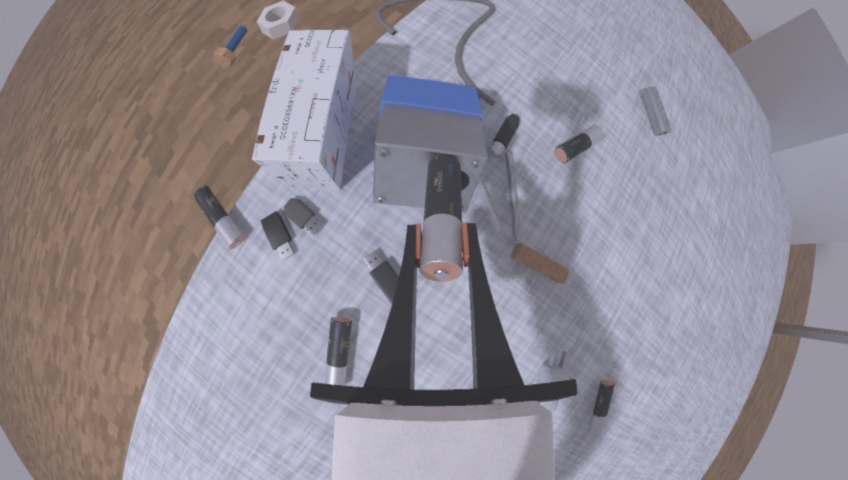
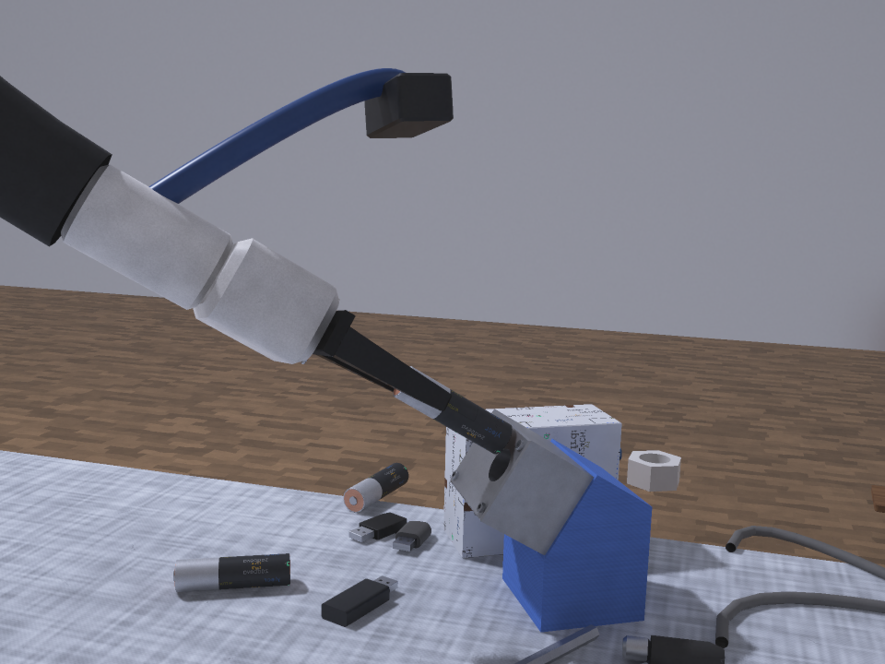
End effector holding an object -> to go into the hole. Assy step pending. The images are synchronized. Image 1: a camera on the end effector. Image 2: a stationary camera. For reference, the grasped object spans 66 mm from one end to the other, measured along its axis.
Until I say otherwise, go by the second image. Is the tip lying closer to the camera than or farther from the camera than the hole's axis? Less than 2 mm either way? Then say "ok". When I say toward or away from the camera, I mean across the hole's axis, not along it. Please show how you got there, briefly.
The second image: tip at (502, 439), hole at (499, 465)
The first image: tip at (444, 167), hole at (453, 181)
Let g be the gap along the axis, d the offset away from the second image's camera, and s the offset downward in the second image
s ≈ -12.7 mm
In the second image it looks 5.1 mm out along the axis: 0.9 g + 0.43 d + 0.01 s = 5.1
In the first image it looks -4.5 mm across the axis (right is positive): -0.99 d - 0.16 s = -4.5
Solving: g = 2.7 mm, d = 6.6 mm
Answer: farther

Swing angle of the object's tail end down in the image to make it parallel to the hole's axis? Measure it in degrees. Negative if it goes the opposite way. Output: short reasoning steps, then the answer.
Tip at (502, 439)
30 mm back along its center line: (457, 413)
If it were straight, that would be at (457, 413)
The difference has a component of 0.3 px up in the image
At about 1.89 px/mm, that's 0.3 / 1.89 = 0.2 mm
Its tail end leans asin(0.2 / 30) = 0° that way
Answer: 0

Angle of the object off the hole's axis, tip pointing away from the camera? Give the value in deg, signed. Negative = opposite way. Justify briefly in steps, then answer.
If it were straight, the object would be seen about 65° from end-on
It's seen about 68° from end-on
Its tail end leans 68 - 65 = 3° farther from the camera, so its tip points closer to the camera
Answer: -3

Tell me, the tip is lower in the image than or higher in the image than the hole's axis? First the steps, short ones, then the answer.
Tip at (502, 439), hole at (499, 465)
Gap along the axis ≈ 2.6 mm
Pushed straight in, it lands at (506, 441)
Its miss has a component of 23.8 px up in the image
Scale that way ≈ 1.87 px/mm
Offset = 23.8 / 1.87 = 12.7 mm
Answer: higher
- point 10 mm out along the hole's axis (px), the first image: (454, 193)
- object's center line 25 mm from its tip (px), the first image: (443, 201)
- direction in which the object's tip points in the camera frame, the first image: [0.06, -0.82, 0.57]
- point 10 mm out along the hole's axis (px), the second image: (484, 456)
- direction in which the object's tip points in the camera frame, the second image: [0.82, 0.50, 0.27]
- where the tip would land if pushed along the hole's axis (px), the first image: (444, 164)

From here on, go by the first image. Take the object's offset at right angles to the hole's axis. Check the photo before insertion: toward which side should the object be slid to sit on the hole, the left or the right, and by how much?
The right, 4.7 mm

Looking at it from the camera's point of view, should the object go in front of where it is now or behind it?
behind

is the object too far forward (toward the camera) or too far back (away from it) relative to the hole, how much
too far forward, 13.5 mm
